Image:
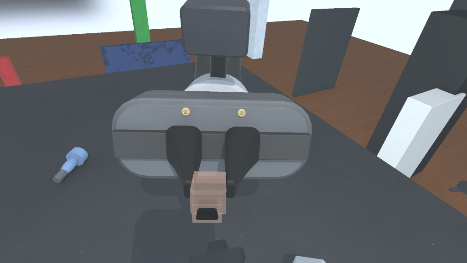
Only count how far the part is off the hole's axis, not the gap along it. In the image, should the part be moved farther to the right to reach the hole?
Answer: No
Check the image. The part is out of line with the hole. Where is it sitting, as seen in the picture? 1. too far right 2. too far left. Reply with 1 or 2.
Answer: 1
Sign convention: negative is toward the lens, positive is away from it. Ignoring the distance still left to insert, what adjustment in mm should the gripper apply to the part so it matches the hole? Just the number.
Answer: -5
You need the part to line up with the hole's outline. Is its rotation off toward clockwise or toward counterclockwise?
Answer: It's off toward counterclockwise.
